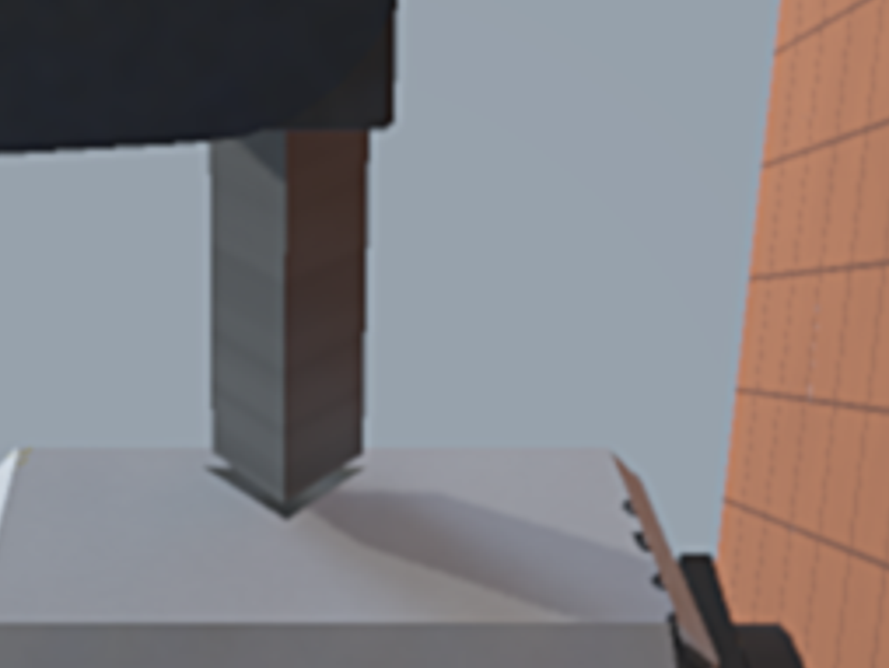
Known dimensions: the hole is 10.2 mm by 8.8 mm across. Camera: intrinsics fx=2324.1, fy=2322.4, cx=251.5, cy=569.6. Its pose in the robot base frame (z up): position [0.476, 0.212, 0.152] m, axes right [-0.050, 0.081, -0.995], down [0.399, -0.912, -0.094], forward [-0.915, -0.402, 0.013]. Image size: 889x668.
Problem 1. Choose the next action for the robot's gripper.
Roll the held item 3° counterclockwise, as seen from its tail end. Then guide it straight in.
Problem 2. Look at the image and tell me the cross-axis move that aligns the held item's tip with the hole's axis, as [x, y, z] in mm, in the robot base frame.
[0.0, 0.0, 0.0]
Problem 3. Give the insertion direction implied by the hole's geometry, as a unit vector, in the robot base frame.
[0.00, -1.00, -0.08]
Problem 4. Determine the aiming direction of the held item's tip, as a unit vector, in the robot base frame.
[0.00, -1.00, -0.08]
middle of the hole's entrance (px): (285, 483)
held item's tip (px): (286, 469)
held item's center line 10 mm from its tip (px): (287, 308)
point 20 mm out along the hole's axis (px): (287, 153)
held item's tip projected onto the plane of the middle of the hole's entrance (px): (285, 483)
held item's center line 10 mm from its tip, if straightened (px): (287, 308)
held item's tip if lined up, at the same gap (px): (285, 469)
